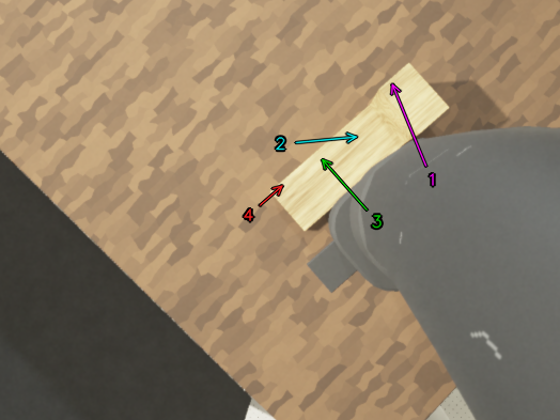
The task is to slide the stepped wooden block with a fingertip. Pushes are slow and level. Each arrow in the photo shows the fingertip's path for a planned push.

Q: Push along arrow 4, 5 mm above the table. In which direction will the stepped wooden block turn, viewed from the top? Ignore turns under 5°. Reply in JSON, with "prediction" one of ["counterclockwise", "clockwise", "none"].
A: {"prediction": "none"}
